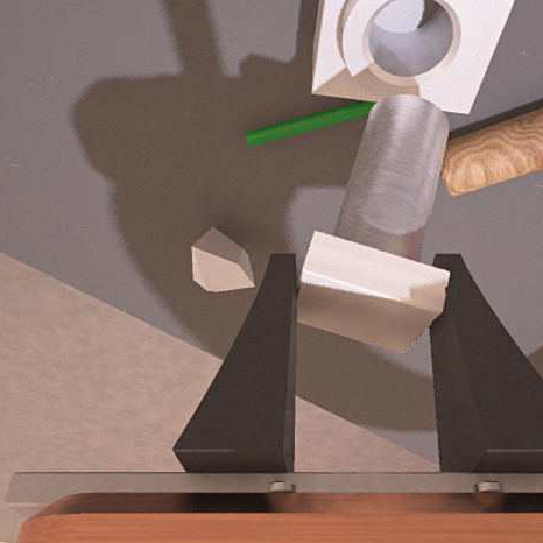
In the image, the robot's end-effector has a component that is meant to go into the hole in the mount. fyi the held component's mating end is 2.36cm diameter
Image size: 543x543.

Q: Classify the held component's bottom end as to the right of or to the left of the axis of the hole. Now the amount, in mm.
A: 4.3 mm left

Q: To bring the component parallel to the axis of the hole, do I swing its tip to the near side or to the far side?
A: far side

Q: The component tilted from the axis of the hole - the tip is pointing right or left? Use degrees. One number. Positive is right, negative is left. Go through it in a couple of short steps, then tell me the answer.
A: Tip at (408, 125)
50 mm back along its center line: (369, 273)
If it were straight, that would be at (425, 256)
The difference has a component of 60.1 px left
At about 4.13 px/mm, that's 60.1 / 4.13 = 14.6 mm
Its back end leans asin(14.6 / 50) = 17° that way, so its tip points right
So: 17

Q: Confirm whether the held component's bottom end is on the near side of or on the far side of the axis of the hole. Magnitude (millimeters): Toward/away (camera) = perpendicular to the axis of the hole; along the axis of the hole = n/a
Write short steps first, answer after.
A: Tip at (408, 125), hole at (411, 42)
Gap along the axis ≈ 21.5 mm
Pushed straight in, it lands at (402, 83)
Its miss has a component of 37.9 px to the far side
Scale that way ≈ 2.97 px/mm
Offset = 37.9 / 2.97 = 12.8 mm
So: 12.8 mm to the far side
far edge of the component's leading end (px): (414, 152)
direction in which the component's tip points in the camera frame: [0.26, -0.87, 0.42]
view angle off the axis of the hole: 30 degrees
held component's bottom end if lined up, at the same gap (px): (417, 84)
